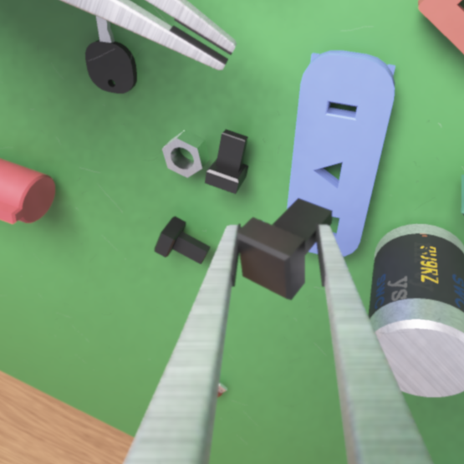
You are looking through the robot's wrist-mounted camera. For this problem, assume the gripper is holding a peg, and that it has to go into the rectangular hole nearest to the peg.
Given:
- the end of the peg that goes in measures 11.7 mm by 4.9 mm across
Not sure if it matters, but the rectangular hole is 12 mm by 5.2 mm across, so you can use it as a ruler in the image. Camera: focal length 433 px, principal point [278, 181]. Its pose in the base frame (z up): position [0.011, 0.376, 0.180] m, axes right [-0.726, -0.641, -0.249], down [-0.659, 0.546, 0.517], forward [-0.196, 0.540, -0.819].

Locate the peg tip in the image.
[315, 209]
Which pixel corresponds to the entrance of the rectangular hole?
[341, 110]
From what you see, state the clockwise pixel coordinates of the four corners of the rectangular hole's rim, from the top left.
[328, 102], [357, 107], [354, 118], [326, 113]
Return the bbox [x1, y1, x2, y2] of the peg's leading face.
[298, 197, 333, 222]
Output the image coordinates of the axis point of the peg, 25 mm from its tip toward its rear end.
[268, 262]
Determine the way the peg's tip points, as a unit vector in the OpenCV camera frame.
[0.56, -0.51, 0.66]
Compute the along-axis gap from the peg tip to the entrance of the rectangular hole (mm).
65.2 mm
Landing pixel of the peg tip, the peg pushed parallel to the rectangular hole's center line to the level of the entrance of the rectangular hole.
[343, 121]
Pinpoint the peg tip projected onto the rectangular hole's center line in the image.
[313, 195]
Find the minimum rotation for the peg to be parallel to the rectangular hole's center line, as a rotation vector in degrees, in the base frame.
[16, -11, 0]
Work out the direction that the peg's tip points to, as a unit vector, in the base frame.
[-0.20, -0.28, -0.94]
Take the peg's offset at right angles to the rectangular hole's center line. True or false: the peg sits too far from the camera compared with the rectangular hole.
True
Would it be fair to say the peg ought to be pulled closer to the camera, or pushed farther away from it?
pulled
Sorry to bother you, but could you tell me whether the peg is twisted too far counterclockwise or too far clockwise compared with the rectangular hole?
Counterclockwise
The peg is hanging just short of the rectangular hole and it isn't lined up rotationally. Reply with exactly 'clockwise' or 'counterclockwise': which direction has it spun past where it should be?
counterclockwise
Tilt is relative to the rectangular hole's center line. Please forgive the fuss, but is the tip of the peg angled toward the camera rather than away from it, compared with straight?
Yes
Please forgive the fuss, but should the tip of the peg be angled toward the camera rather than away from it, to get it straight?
No
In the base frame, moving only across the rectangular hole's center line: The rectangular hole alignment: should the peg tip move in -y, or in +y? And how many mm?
-y, 3.1 mm
